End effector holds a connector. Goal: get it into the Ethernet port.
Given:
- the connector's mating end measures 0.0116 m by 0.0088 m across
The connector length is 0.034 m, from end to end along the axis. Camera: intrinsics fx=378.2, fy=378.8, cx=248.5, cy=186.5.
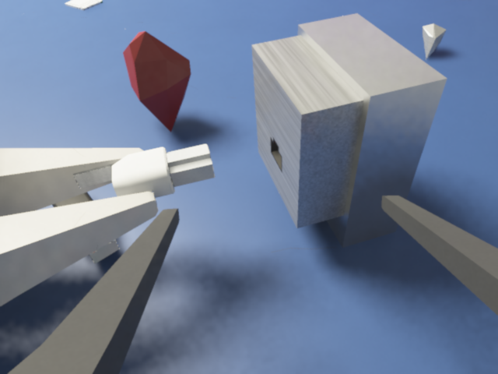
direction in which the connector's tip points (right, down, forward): [0.97, -0.23, 0.12]
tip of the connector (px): x=211, y=160
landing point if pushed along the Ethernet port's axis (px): x=278, y=143
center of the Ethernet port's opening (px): x=276, y=154
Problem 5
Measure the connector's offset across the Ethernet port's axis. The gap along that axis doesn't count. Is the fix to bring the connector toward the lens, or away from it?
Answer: Away from the lens, 7.6 mm.
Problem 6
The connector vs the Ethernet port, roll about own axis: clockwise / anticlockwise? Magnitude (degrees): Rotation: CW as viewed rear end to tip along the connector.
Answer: 0°
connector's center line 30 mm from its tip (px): x=127, y=179
